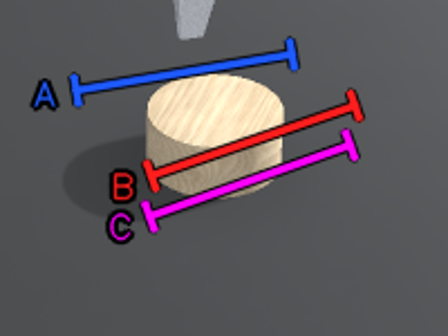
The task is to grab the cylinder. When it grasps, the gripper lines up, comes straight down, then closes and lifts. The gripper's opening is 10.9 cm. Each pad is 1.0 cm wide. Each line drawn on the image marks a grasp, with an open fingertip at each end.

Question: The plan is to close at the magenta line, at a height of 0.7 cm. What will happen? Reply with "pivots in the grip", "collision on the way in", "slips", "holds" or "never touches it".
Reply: slips
